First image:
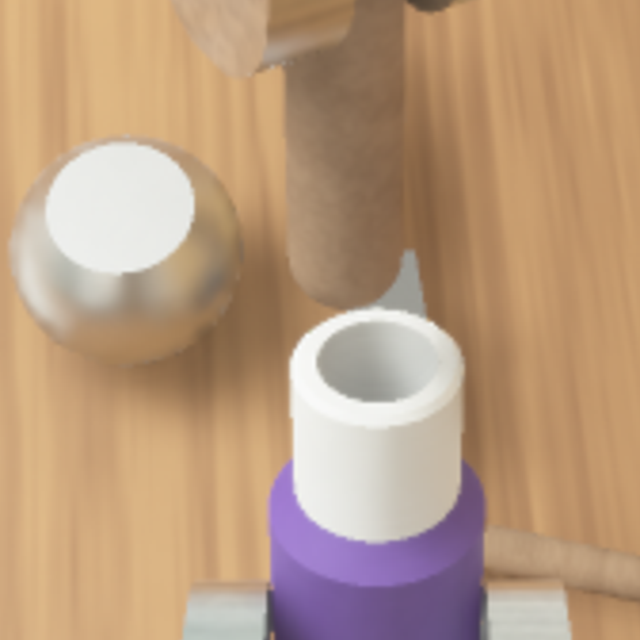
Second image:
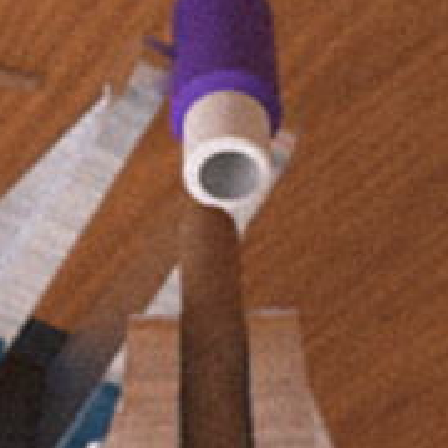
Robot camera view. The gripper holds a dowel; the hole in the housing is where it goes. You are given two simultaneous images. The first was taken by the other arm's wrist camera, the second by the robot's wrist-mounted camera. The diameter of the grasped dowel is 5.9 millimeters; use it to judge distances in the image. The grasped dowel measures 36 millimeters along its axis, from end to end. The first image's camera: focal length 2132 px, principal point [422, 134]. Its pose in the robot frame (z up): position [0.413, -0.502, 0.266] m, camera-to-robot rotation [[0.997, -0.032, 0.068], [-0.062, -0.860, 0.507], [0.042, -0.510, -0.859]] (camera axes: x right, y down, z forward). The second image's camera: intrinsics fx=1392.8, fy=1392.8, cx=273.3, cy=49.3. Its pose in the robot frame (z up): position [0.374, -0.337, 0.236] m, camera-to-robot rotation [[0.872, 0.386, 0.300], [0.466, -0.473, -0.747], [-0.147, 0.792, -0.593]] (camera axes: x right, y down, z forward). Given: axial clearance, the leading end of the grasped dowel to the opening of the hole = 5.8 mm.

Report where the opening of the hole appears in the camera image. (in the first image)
[377, 360]
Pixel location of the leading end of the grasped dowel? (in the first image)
[346, 296]
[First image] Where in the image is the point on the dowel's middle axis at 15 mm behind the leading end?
[343, 48]
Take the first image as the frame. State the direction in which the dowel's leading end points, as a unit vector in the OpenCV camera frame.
[-0.01, 0.82, 0.57]
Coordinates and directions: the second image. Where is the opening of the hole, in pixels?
[229, 175]
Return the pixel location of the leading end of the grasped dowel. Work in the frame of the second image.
[208, 216]
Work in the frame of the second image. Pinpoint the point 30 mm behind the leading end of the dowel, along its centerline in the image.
[216, 442]
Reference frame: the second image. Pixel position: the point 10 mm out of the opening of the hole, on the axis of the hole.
[231, 238]
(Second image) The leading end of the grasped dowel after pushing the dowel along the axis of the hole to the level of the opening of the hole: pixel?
[207, 180]
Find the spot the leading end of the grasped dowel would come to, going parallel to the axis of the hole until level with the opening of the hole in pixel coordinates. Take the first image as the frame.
[347, 381]
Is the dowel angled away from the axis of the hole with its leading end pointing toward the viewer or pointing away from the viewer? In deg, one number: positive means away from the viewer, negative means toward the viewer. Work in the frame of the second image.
1.0
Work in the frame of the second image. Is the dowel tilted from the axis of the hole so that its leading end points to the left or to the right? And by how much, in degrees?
left, 0.6°
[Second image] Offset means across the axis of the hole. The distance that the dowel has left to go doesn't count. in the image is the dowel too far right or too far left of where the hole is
too far left
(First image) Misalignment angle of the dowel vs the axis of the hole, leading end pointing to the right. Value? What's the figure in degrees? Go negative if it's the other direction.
0.1
